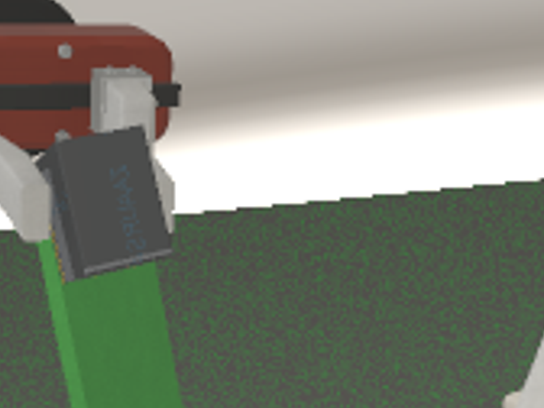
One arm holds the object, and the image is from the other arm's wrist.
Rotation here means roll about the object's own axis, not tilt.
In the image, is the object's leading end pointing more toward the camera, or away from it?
toward
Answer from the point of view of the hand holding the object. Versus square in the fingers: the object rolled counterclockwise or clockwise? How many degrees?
9.2° clockwise
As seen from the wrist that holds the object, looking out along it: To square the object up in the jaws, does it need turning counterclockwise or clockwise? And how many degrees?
9.2° counterclockwise
